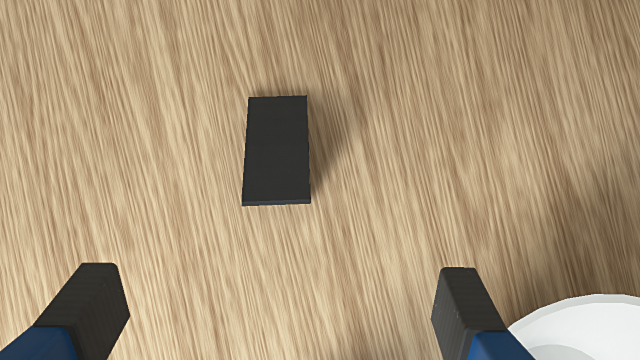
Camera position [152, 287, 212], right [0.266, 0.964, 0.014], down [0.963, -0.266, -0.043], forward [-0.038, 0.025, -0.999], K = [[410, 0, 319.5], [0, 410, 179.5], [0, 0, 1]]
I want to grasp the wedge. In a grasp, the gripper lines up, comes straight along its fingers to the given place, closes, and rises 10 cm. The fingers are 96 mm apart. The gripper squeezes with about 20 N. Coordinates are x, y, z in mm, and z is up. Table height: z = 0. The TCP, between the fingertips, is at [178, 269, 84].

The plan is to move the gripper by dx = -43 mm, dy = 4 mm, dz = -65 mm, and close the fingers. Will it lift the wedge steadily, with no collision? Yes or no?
Yes
